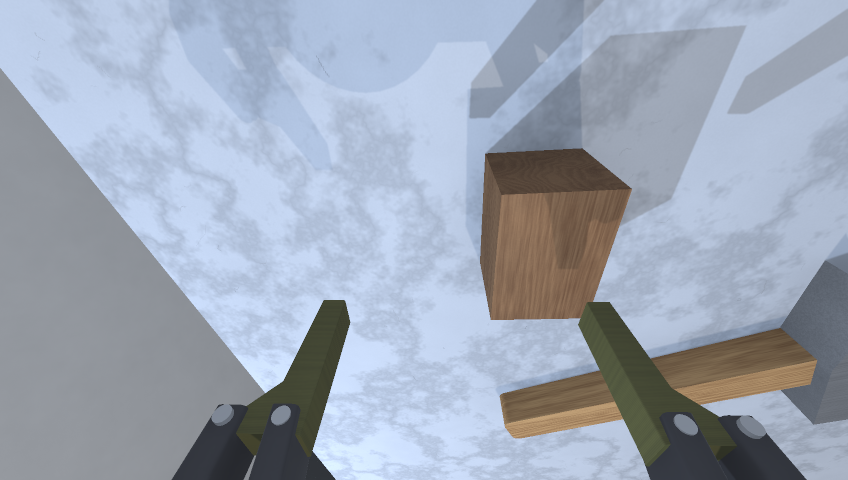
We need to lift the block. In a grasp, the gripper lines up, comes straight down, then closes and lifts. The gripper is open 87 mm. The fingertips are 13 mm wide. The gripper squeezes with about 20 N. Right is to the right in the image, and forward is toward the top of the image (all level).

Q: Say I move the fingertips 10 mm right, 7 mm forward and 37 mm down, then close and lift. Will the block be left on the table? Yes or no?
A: Yes

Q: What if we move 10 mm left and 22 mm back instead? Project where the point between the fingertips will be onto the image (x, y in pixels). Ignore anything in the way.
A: (434, 348)

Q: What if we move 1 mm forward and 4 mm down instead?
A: (463, 304)

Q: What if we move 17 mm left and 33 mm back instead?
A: (418, 364)

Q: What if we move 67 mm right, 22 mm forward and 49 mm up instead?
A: (834, 437)

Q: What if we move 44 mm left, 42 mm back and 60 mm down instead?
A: (380, 283)

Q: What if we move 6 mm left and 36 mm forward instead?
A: (451, 231)

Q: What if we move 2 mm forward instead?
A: (463, 309)

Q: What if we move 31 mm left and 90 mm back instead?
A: (394, 425)
